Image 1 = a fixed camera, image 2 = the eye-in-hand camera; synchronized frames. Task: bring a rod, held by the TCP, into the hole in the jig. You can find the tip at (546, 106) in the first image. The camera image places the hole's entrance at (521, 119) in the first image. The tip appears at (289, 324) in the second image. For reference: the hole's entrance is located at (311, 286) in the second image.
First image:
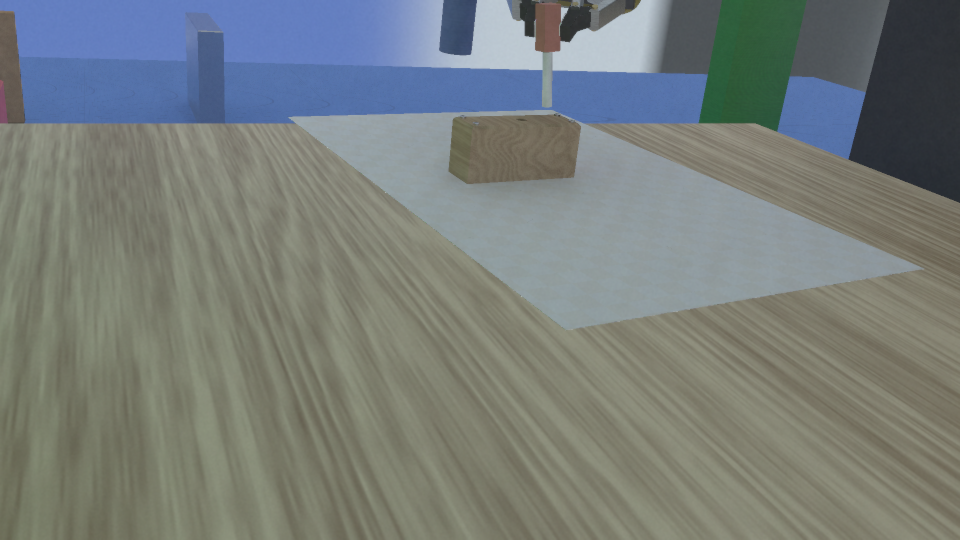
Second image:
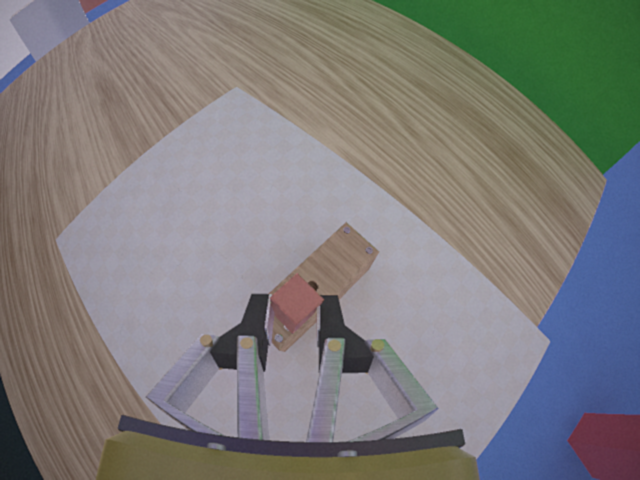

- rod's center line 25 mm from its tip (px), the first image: (547, 73)
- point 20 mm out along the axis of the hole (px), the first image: (524, 93)
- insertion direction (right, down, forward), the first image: [-0.09, 0.92, 0.38]
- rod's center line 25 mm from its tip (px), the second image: (291, 318)
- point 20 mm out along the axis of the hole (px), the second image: (311, 278)
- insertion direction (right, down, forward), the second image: [0.00, 0.38, 0.93]
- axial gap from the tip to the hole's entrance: 7.5 mm
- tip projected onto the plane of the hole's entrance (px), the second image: (290, 325)
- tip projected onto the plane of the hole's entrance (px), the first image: (545, 116)
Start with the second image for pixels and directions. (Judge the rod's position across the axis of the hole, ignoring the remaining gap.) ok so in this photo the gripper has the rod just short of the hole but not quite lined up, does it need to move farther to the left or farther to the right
farther to the right
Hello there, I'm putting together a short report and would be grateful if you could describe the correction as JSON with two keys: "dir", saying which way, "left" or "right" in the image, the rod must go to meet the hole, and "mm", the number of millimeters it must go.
{"dir": "right", "mm": 12.8}
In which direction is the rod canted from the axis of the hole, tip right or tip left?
left
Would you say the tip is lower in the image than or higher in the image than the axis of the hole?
lower
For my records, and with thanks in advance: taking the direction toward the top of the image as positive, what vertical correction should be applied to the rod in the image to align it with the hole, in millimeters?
+25.2 mm
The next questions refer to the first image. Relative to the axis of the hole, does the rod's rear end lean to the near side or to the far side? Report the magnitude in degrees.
0.5 deg to the far side
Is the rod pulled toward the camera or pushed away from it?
pushed
